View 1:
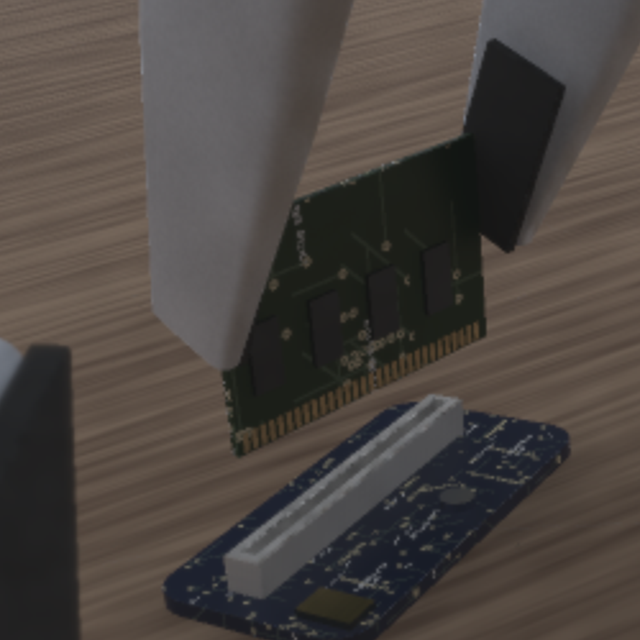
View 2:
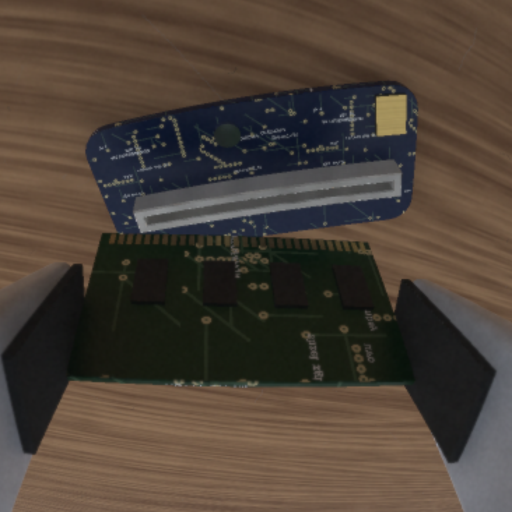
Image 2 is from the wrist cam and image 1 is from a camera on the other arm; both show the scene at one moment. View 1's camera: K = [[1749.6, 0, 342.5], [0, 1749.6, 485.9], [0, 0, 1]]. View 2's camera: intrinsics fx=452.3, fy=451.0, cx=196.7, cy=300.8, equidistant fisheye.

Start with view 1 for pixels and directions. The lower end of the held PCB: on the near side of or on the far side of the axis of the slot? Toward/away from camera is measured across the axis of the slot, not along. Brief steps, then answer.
View 1: leading end at x=367, y=393, slot at x=351, y=470
View 2: leading end at x=238, y=238, slot at x=269, y=201
Let g be the gap along the axis, d the offset away from view 1's camera, and s the offset to the right in view 1
s ≈ 4.2 mm
In view 1 it looks 13.6 mm out along the axis: 0.89 g + 0.45 d = 13.6
In view 2 it looks -8.7 mm across the axis (right is positive): -0.84 d - 0.54 s = -8.7
Solving: g = 11.4 mm, d = 7.7 mm
Answer: far side

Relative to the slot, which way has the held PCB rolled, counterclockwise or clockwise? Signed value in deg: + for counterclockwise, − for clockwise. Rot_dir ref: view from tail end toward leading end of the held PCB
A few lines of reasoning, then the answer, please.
Across its leading end, its midline runs from x=240, y=455 to x=479, y=337
Matched to the slot, that would run from x=271, y=464 to x=450, y=331
So it's rolled about 13° clockwise
Answer: -13

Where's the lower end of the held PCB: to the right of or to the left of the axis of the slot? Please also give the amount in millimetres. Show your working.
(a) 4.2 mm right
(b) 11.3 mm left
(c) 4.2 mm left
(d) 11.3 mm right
Leading end at x=367, y=393, slot at x=351, y=470
Gap along the axis ≈ 11.4 mm
Pushed straight in, it lands at x=372, y=449
Its miss has a component of 23.3 px right
Scale that way ≈ 5.52 px/mm
Offset = 23.3 / 5.52 = 4.2 mm
Answer: a
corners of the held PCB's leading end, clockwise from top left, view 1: x=237, y=453, x=476, y=336, x=483, y=338, x=243, y=456
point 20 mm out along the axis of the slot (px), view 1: x=340, y=368
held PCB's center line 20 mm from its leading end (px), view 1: x=357, y=289
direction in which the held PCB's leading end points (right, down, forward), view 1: [0.09, 0.89, 0.46]
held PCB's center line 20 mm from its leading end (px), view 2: x=242, y=301
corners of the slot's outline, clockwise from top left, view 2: x=144, y=217, x=393, y=181, x=392, y=190, x=147, y=225
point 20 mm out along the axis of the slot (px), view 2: x=279, y=254
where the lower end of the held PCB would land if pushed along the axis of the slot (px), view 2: x=235, y=209
